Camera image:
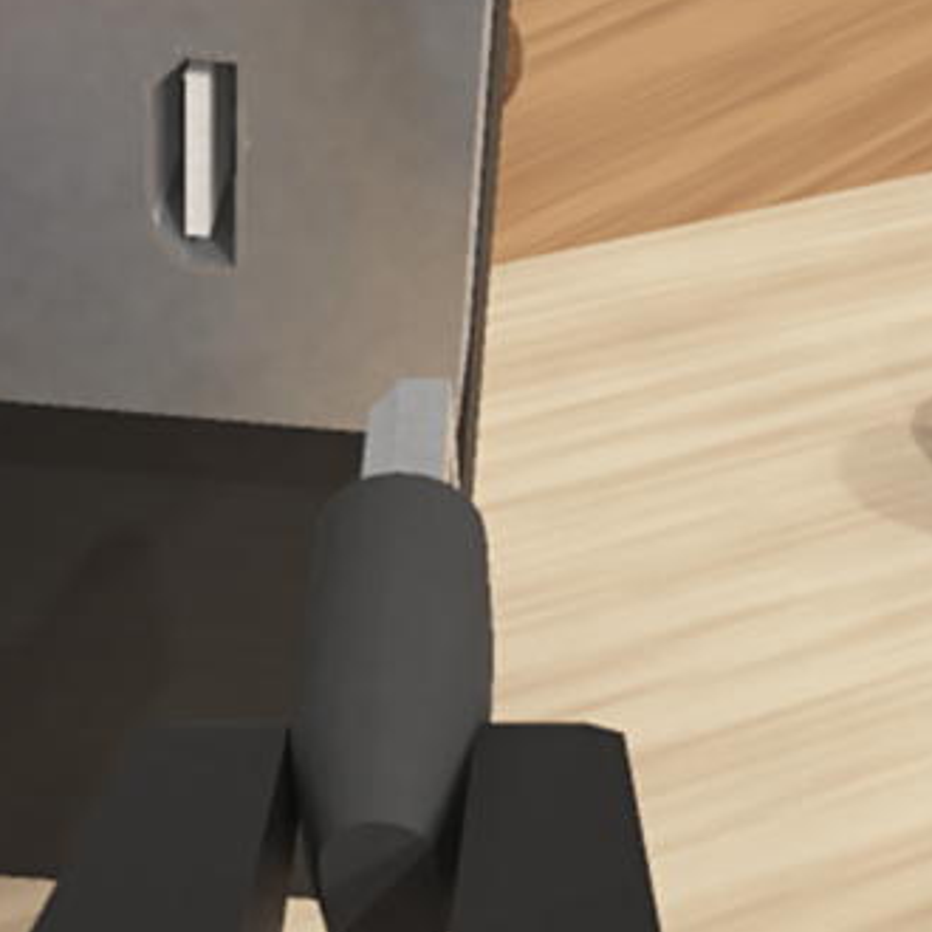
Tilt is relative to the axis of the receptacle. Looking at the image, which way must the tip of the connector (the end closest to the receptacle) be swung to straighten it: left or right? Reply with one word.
right

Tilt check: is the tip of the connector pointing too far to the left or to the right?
left

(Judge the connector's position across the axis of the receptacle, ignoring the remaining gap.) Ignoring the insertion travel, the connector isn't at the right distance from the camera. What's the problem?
It's too far from the camera.

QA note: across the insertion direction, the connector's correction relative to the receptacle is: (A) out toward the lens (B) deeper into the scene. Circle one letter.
A

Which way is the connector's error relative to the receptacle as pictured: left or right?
Right

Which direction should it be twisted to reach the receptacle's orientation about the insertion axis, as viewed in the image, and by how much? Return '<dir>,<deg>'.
clockwise,6

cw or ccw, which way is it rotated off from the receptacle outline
ccw

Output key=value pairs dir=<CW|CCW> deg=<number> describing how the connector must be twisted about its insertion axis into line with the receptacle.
dir=CW deg=6
